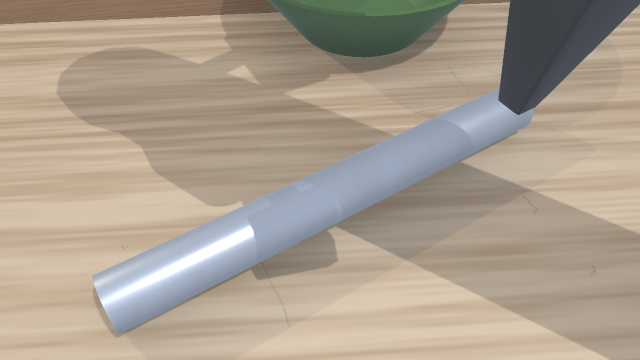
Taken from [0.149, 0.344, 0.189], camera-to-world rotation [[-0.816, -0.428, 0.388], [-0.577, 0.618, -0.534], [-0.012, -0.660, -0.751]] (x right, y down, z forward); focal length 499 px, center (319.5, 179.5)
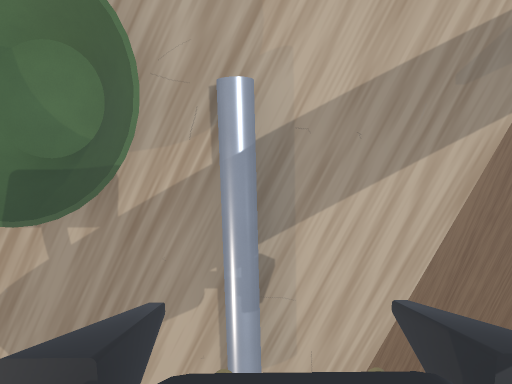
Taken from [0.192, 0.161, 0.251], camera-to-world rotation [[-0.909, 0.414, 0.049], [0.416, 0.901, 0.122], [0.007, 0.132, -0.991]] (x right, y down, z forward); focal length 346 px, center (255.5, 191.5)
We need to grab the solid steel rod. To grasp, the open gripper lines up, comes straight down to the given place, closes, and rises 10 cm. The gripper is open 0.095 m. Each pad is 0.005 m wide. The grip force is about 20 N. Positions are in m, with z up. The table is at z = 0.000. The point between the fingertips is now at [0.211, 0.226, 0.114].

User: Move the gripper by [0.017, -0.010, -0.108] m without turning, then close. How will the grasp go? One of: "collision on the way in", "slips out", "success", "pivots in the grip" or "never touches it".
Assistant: success

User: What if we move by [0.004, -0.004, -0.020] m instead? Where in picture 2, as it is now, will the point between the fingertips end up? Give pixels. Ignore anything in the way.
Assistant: [265, 283]

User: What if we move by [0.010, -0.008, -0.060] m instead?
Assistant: [250, 254]
